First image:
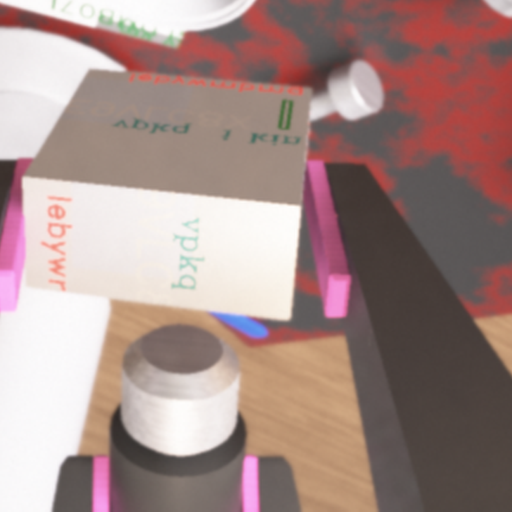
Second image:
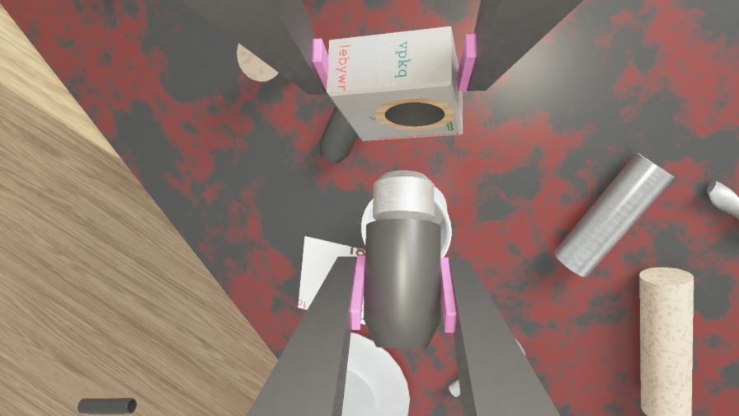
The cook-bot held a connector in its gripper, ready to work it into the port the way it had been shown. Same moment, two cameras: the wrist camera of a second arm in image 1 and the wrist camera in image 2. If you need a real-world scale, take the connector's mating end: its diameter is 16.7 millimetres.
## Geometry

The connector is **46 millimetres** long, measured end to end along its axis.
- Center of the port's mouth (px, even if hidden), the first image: (207, 241)
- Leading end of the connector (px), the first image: (181, 348)
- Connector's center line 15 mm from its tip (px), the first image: (177, 433)
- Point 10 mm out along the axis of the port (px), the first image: (203, 304)
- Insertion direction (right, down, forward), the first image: [0.02, -0.92, -0.38]
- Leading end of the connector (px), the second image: (403, 176)
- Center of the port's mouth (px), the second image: (414, 115)
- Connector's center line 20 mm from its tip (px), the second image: (402, 248)
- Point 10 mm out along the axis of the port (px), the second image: (414, 148)
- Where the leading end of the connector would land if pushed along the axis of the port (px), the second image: (404, 116)
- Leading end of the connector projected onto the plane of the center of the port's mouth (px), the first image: (186, 238)
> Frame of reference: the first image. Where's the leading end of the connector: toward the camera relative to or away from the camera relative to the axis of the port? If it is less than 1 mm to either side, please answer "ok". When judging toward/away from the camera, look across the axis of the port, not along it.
ok
